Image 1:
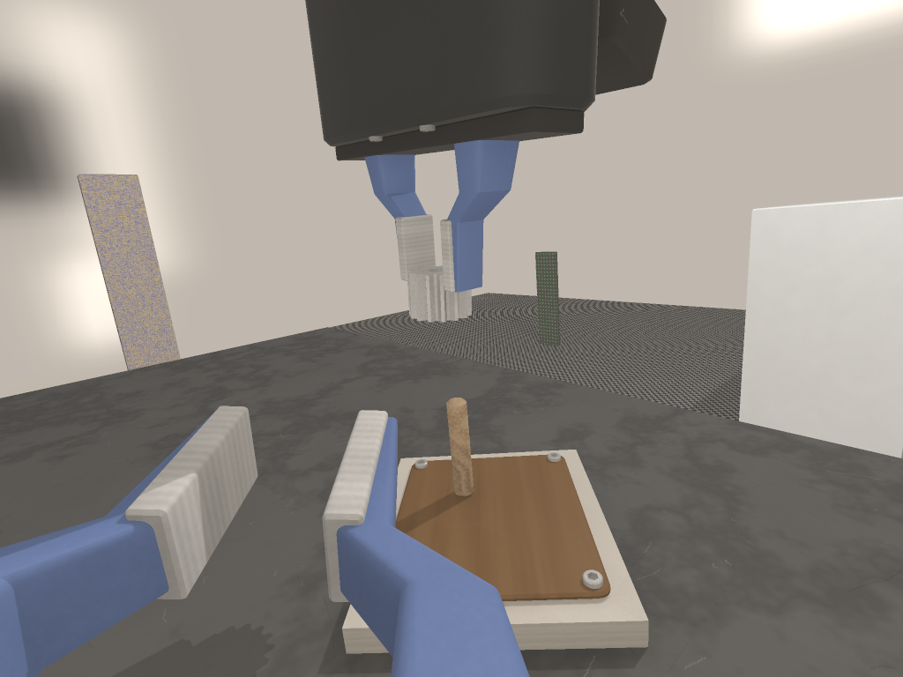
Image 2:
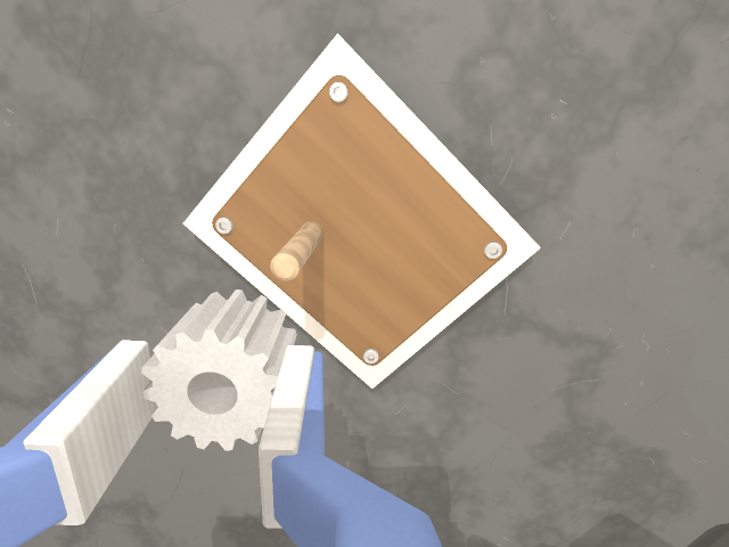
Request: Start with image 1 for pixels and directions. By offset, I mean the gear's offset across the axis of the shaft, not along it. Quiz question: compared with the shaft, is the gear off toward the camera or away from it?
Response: Toward it
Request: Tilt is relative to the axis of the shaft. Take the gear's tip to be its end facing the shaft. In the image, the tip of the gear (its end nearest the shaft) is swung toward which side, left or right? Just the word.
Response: left
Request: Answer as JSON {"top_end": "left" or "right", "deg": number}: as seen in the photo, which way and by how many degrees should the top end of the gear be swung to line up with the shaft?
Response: {"top_end": "left", "deg": 3}
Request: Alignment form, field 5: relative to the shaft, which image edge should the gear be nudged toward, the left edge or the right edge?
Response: Right edge
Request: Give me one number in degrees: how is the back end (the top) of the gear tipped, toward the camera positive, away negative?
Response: +4°
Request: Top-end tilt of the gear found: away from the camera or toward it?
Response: The top end is tilted 4° toward the camera.
